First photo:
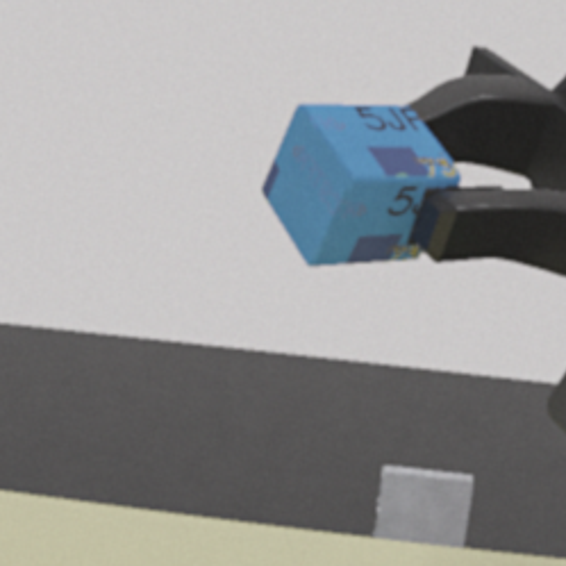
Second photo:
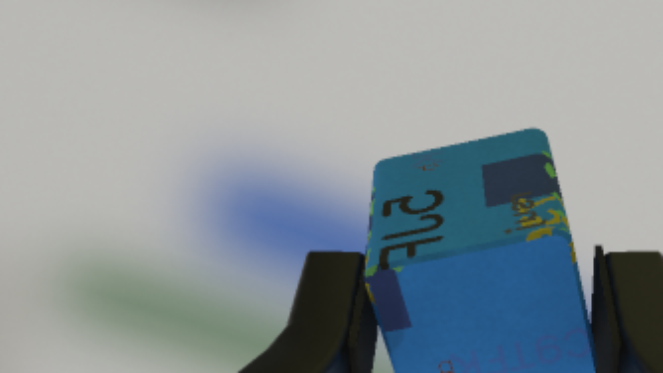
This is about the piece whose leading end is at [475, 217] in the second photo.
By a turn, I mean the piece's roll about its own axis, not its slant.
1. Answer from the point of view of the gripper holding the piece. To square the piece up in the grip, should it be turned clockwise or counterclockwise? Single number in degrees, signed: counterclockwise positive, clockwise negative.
-12
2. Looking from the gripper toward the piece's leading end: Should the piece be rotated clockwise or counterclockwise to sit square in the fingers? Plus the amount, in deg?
clockwise, 12°
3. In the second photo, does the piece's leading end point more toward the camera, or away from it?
away
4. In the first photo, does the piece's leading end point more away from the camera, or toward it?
toward
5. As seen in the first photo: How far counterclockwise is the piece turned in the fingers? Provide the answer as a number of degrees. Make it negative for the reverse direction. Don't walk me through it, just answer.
-12
